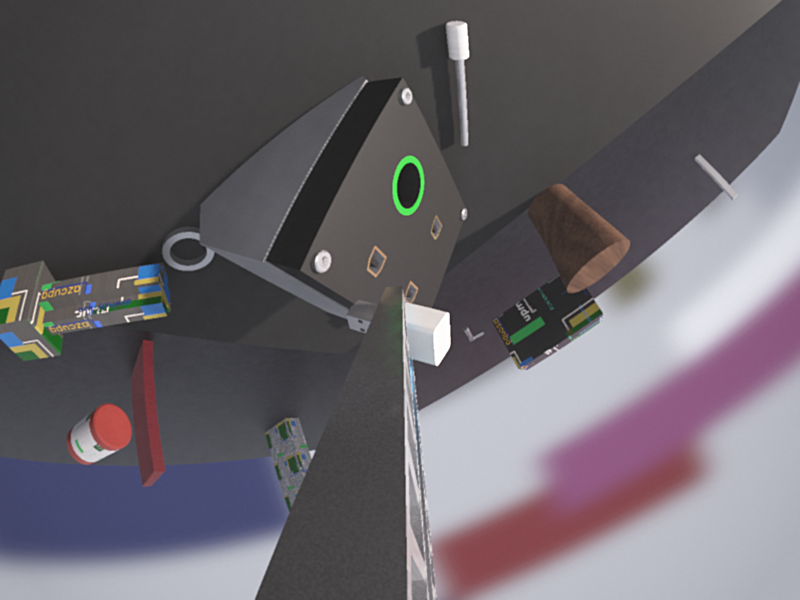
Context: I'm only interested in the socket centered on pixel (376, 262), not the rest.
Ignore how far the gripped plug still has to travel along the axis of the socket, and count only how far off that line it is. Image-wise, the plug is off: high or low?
Low

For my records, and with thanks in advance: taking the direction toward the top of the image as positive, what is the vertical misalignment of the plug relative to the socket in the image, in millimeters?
-19.9 mm

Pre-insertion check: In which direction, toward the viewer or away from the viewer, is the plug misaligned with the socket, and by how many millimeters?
Toward the viewer, 11.0 mm

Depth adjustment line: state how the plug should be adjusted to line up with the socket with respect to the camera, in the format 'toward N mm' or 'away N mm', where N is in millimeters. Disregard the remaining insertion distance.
away 11.0 mm

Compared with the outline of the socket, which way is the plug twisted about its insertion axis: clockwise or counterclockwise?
It's twisted clockwise.

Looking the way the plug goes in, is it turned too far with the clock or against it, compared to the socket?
With it

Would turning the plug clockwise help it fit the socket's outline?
No.

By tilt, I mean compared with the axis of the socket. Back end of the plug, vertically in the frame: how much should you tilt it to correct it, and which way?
3°, down

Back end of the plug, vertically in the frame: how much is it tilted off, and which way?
3°, up
